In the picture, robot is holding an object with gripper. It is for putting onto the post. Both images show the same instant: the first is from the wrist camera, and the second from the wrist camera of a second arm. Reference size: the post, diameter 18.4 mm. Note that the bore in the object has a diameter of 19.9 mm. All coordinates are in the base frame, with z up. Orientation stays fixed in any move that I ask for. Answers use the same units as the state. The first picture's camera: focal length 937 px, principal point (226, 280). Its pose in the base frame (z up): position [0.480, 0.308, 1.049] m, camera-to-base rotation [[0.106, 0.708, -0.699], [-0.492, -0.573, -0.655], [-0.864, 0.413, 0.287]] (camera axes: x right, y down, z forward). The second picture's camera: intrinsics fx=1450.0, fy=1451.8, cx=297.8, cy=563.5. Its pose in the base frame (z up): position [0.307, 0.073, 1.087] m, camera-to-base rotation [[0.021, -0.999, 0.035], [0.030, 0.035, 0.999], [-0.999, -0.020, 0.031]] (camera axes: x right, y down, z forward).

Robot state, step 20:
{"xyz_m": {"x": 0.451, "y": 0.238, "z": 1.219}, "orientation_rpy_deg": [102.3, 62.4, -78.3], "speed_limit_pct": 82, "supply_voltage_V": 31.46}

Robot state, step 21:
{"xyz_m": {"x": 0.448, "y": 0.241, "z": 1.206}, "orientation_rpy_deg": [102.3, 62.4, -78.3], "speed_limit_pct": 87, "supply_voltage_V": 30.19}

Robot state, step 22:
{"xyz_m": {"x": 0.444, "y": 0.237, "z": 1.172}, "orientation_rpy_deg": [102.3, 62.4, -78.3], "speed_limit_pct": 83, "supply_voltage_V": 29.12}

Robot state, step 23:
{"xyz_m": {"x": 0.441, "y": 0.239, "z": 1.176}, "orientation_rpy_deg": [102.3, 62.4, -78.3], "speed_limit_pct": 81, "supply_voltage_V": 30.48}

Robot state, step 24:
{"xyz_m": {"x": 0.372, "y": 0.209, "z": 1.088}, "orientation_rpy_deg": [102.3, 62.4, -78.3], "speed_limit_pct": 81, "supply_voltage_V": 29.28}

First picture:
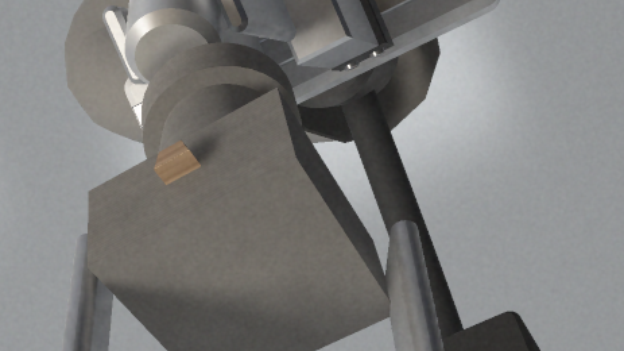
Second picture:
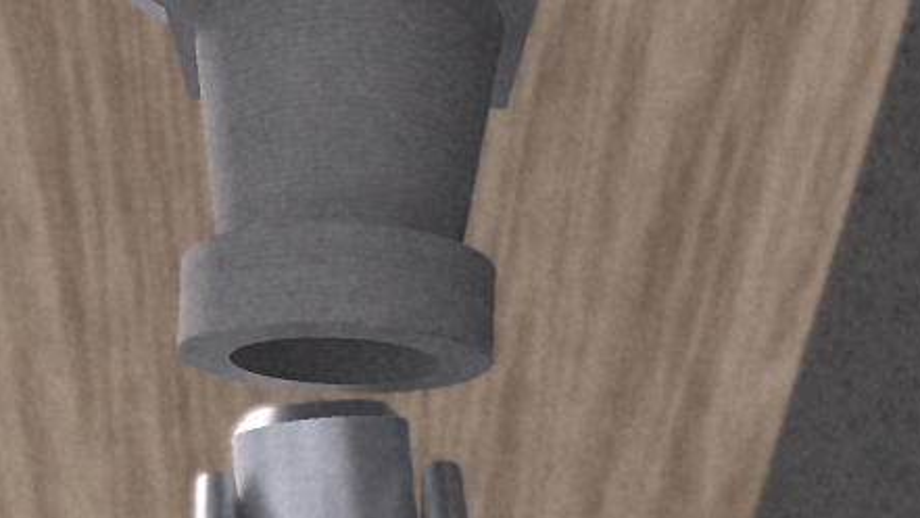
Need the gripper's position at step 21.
{"x": 0.448, "y": 0.241, "z": 1.206}
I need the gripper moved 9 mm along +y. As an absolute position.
{"x": 0.372, "y": 0.218, "z": 1.088}
